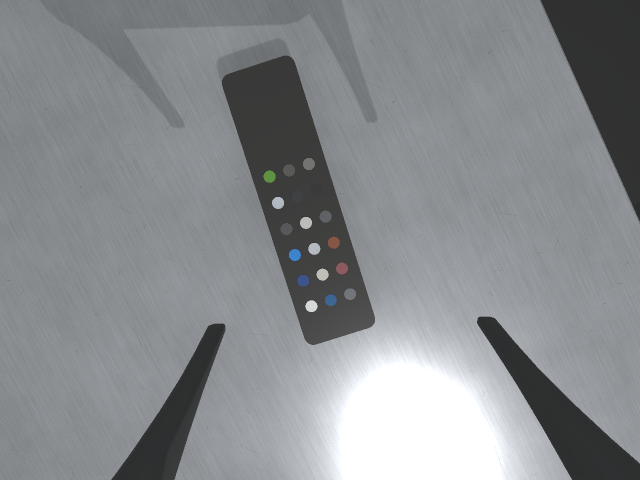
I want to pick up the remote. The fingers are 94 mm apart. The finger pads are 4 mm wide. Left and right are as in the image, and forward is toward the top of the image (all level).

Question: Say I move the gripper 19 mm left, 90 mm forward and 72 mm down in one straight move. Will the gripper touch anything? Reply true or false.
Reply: false

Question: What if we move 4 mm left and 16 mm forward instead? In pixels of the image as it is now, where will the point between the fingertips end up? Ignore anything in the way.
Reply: (341, 281)

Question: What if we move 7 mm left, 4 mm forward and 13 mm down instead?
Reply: (332, 306)

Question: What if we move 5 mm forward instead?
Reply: (351, 310)

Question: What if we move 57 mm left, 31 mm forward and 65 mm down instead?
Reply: (231, 232)

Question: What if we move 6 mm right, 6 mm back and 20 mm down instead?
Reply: (361, 326)

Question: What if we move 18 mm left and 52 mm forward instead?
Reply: (303, 183)

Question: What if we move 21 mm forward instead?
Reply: (351, 267)

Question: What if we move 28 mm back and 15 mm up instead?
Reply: (353, 414)
